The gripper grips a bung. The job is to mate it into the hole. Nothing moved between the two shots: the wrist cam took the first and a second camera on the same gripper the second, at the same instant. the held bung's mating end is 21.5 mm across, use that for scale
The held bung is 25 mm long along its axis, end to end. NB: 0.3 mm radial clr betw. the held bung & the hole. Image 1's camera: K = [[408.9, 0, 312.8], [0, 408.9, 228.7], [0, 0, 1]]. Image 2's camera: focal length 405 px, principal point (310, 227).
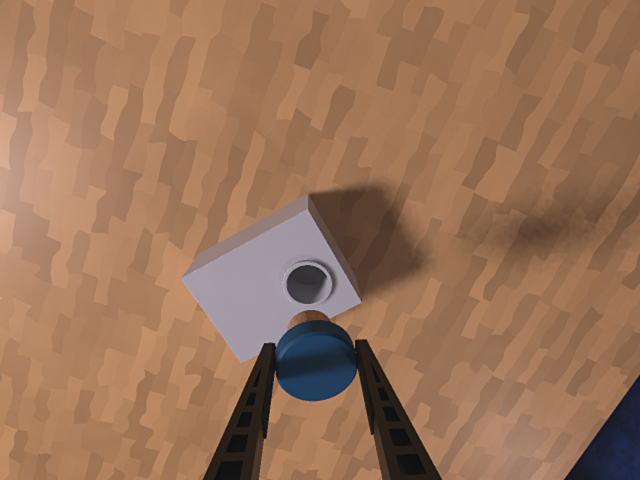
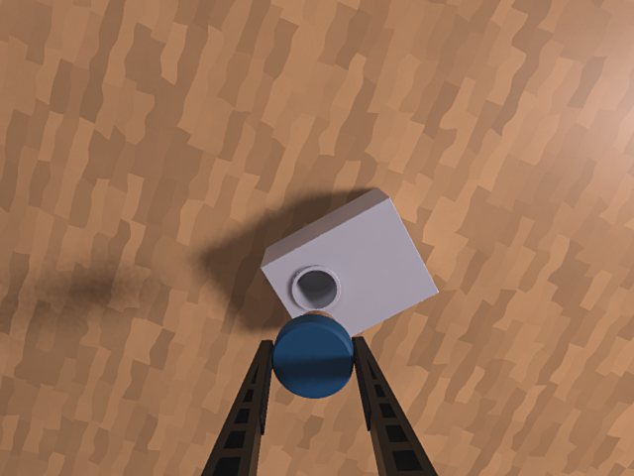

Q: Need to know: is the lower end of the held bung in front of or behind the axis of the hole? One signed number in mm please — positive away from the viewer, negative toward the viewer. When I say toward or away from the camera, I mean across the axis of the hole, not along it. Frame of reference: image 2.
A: 0.0
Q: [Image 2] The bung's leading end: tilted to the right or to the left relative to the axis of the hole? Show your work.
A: Leading end at (317, 331)
20 mm back along its center line: (313, 355)
If it were straight, that would be at (318, 357)
The difference has a component of 5.5 px to the left
At about 2.69 px/mm, that's 5.5 / 2.69 = 2.0 mm
Its rear end leans asin(2.0 / 20) = 6° that way, so its leading end points to the right
So: right
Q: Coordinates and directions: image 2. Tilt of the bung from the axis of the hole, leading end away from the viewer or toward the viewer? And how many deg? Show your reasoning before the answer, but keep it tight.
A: Leading end at (317, 331)
20 mm back along its center line: (313, 355)
If it were straight, that would be at (318, 357)
The difference has a component of 2.4 px toward the viewer
At about 2.4 px/mm, that's 2.4 / 2.4 = 1.0 mm
Its rear end leans asin(1.0 / 20) = 3° that way, so its leading end points away from the viewer
So: 3° away
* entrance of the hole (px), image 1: (307, 284)
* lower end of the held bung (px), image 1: (309, 329)
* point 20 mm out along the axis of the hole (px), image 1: (307, 302)
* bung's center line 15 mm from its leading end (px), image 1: (314, 351)
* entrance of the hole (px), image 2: (316, 289)
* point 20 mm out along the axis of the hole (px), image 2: (317, 306)
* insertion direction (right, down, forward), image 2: [-0.01, -0.24, 0.97]
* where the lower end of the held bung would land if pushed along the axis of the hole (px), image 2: (314, 290)
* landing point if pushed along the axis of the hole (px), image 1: (309, 284)
